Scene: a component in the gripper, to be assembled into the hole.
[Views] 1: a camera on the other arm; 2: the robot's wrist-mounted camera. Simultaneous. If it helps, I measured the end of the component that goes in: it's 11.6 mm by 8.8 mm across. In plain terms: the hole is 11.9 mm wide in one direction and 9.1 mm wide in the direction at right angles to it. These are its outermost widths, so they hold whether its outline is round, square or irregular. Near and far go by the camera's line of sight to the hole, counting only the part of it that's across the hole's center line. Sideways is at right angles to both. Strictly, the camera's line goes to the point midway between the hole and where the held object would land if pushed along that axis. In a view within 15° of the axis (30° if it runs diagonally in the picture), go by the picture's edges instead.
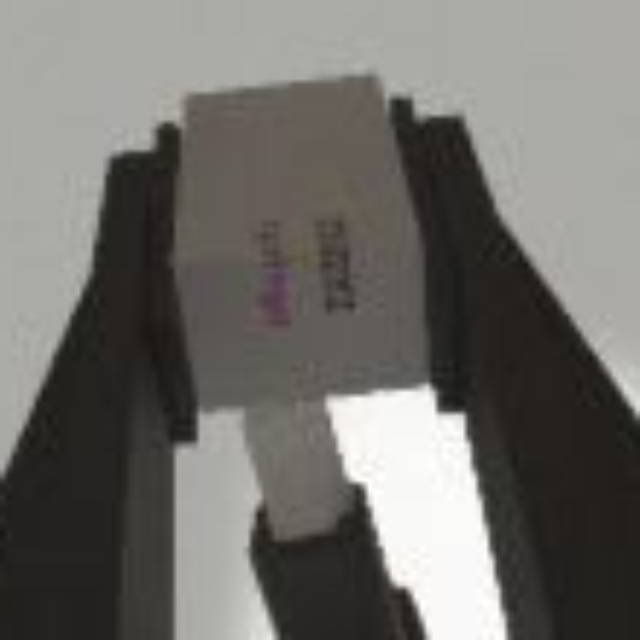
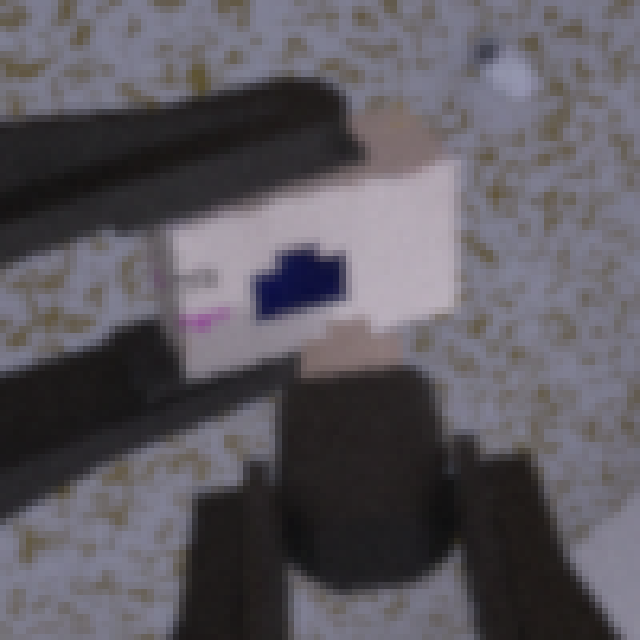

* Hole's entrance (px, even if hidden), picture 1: (293,317)
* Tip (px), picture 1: (272,398)
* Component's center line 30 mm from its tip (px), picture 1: (339,623)
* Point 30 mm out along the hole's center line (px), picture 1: (320,524)
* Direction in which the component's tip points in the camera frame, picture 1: [-0.26, -0.95, -0.17]
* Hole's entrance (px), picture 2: (300,287)
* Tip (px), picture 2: (352,359)
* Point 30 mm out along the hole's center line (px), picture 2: (393,429)
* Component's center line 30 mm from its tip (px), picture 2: (367,499)
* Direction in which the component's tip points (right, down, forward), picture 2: [-0.03, -0.55, 0.83]
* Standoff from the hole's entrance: 11.9 mm
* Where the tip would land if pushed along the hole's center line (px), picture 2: (318,307)
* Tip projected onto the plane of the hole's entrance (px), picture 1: (259,309)
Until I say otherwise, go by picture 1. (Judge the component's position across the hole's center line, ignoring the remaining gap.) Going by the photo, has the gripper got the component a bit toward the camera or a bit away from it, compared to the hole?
A bit away from the camera, 2.2 mm.
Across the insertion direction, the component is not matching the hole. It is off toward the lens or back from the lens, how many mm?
Back from the lens, 2.2 mm.
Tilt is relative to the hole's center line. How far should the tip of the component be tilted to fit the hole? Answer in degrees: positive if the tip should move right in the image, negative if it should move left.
+8°
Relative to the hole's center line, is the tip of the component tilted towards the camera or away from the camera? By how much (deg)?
Away, 18°
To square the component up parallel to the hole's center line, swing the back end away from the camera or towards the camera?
Away
